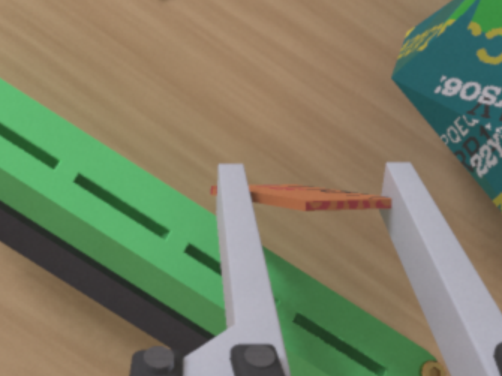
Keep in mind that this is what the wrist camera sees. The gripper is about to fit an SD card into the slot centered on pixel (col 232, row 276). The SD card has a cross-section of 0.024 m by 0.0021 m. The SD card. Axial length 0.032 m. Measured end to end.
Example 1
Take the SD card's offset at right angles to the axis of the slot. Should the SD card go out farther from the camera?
No

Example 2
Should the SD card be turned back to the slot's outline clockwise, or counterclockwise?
clockwise

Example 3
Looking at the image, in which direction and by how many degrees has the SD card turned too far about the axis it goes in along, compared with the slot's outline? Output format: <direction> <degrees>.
counterclockwise 34

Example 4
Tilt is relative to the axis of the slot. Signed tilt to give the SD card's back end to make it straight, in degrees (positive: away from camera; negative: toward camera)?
-10°

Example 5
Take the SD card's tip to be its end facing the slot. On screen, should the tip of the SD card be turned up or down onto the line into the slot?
down

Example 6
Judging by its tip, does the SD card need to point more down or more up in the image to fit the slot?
down

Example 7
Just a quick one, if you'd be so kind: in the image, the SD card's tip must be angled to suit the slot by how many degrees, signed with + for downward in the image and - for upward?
+19°

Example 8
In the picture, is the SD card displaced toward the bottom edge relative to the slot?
No
